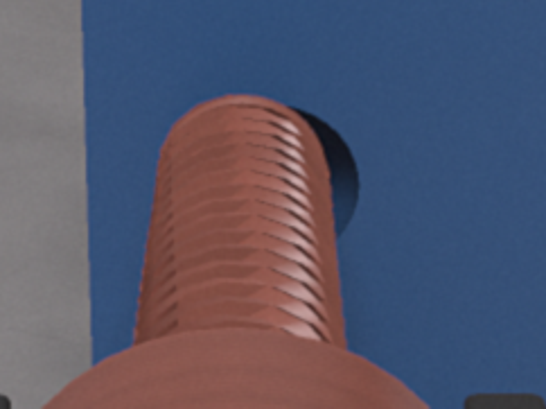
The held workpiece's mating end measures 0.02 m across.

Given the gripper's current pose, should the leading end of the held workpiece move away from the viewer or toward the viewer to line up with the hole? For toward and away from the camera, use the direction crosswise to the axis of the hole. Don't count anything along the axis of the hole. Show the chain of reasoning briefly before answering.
Tip at (242,170), hole at (270,186)
Gap along the axis ≈ 3.4 mm
Pushed straight in, it lands at (242,157)
Its miss has a component of 29.0 px toward the viewer
Scale that way ≈ 7.83 px/mm
Offset = 29.0 / 7.83 = 3.7 mm
Final answer: away
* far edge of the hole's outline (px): (270,266)
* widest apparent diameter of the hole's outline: 177 px
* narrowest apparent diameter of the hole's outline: 161 px
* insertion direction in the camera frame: [0.00, -0.26, 0.96]
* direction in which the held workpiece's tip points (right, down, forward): [0.00, -0.27, 0.96]
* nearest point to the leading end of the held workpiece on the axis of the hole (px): (271,200)
